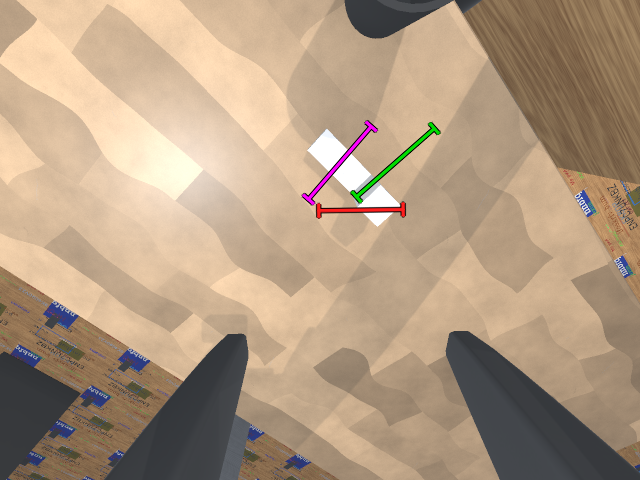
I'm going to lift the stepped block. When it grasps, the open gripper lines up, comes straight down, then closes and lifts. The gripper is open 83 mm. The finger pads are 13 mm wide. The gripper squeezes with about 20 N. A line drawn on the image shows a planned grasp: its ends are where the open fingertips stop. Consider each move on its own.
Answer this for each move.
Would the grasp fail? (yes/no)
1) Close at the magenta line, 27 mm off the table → yes
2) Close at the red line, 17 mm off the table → yes
